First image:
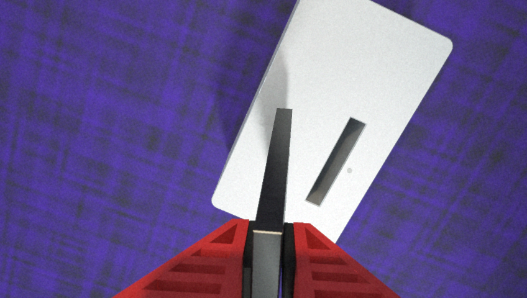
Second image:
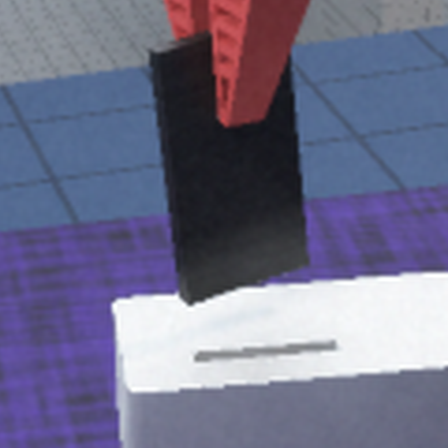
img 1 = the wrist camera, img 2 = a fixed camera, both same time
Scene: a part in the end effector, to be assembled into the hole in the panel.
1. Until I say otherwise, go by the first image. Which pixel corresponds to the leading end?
(281, 157)
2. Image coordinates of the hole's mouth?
(334, 164)
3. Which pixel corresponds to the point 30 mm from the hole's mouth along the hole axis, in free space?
(344, 200)
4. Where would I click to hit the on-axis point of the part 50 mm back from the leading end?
(271, 244)
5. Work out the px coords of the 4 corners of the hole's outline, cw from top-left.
(350, 117), (366, 124), (319, 206), (305, 200)
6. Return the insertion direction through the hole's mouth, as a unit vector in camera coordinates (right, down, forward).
[0.06, -0.35, 0.94]
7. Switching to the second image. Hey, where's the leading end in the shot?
(245, 282)
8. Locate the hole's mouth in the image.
(265, 350)
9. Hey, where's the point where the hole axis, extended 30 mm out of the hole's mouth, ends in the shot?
(263, 245)
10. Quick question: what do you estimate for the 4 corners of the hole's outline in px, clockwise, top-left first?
(192, 350), (335, 338), (339, 349), (195, 361)
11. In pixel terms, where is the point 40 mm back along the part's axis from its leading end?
(230, 142)
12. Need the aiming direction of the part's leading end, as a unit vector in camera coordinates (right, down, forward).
[0.13, 0.83, 0.54]
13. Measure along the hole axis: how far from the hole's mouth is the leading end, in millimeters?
9.7 mm
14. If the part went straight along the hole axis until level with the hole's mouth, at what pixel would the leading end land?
(246, 315)
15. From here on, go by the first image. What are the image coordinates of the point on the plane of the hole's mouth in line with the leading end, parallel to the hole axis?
(282, 147)
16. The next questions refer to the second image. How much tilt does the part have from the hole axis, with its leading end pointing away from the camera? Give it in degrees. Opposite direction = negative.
0
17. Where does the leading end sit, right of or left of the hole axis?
Left
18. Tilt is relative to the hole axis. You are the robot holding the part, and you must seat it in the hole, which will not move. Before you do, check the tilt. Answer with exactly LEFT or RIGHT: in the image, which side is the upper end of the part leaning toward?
LEFT
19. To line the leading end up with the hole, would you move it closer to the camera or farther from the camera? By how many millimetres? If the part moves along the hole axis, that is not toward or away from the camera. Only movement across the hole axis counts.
Closer, 20.4 mm
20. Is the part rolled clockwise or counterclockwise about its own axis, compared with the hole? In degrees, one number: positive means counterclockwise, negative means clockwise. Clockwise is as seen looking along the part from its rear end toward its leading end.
22
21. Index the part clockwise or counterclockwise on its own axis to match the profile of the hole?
Clockwise
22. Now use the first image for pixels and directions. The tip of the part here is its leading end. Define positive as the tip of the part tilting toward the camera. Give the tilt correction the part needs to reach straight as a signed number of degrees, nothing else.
-4
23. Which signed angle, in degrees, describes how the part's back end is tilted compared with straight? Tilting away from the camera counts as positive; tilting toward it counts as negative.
+4°
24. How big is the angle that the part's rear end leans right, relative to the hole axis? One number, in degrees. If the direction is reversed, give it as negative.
-3
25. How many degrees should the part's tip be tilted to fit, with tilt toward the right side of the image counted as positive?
-3°
